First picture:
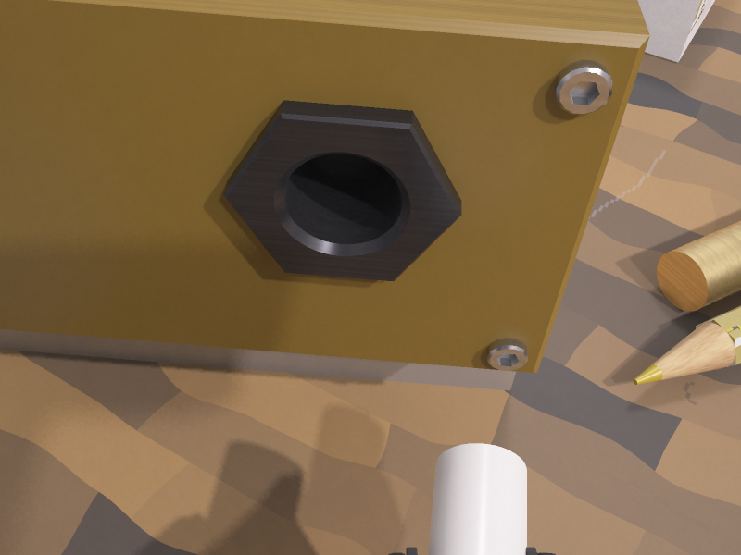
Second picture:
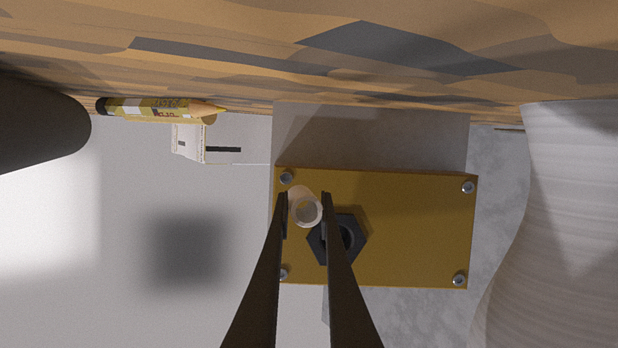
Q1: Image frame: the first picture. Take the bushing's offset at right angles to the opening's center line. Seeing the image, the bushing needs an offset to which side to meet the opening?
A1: The left
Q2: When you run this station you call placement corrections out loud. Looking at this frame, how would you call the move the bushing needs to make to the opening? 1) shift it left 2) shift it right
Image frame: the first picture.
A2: 1
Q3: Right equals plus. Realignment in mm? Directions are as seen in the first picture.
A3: -17.0 mm
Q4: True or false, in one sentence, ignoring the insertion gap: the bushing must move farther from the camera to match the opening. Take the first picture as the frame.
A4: False, it must not move farther from the camera.
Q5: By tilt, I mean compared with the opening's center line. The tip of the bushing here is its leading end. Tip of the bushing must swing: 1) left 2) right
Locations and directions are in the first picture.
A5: 1
